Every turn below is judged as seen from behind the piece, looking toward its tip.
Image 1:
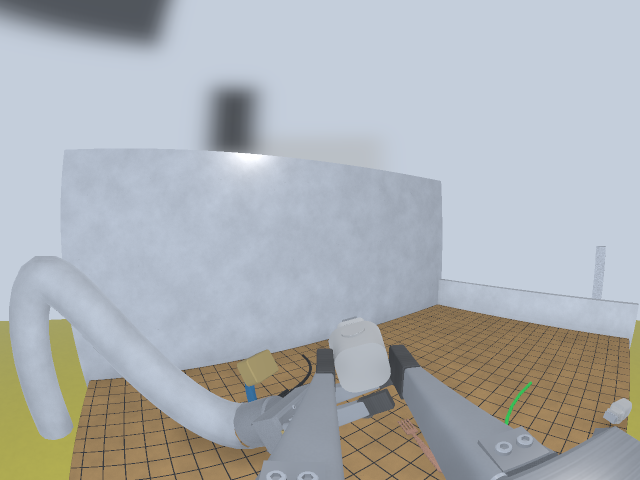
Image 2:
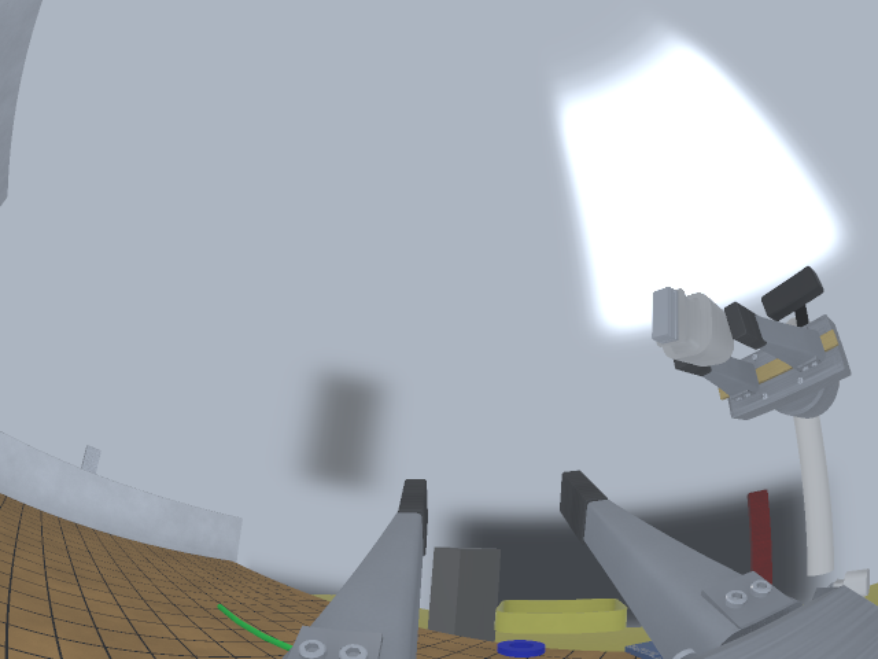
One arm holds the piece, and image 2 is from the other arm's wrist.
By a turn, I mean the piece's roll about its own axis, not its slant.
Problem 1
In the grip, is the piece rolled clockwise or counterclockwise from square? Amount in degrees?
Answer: 14° counterclockwise
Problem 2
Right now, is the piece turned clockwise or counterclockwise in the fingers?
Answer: counterclockwise
